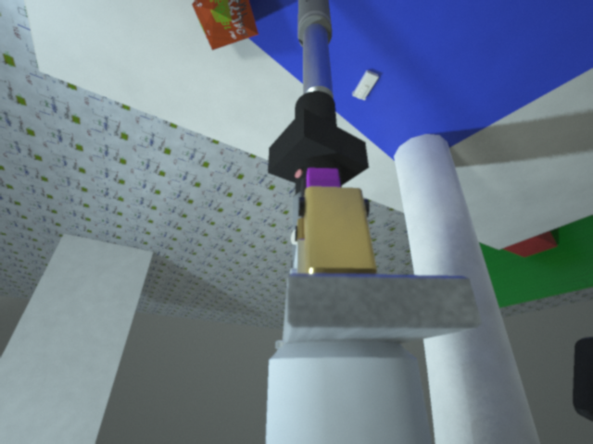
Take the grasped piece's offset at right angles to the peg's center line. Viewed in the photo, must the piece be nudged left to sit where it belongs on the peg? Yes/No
No
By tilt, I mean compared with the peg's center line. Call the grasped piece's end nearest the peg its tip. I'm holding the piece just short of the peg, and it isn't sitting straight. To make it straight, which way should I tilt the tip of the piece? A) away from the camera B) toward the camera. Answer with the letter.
A
